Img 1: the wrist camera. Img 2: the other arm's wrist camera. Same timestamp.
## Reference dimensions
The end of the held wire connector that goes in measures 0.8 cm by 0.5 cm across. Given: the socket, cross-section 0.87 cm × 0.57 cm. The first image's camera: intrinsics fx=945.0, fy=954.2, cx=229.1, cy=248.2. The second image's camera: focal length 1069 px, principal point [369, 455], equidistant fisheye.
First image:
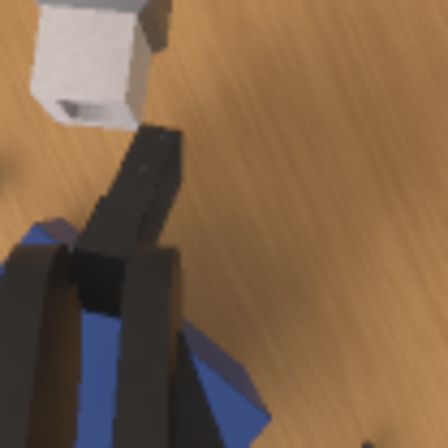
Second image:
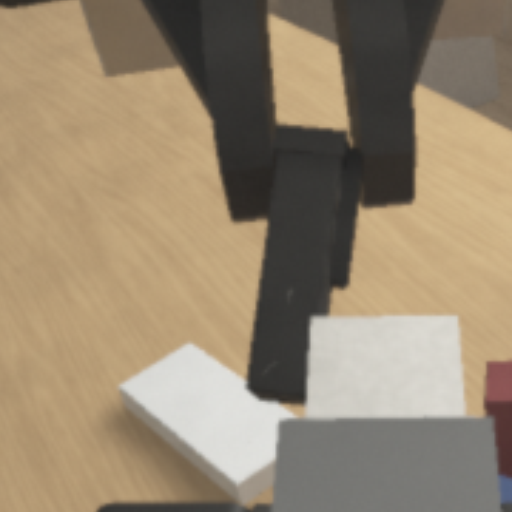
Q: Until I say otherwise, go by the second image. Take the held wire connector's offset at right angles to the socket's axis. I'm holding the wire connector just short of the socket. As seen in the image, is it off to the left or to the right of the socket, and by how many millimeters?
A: To the left, 7.6 mm
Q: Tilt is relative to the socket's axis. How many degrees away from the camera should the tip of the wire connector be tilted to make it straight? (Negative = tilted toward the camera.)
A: -37.0°
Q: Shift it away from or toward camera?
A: Toward
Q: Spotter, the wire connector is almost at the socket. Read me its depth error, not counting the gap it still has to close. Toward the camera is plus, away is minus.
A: -5.1 mm
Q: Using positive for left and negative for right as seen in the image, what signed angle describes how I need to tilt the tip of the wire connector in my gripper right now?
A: -5.1°
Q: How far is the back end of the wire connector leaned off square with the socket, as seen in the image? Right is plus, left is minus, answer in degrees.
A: 5.1°
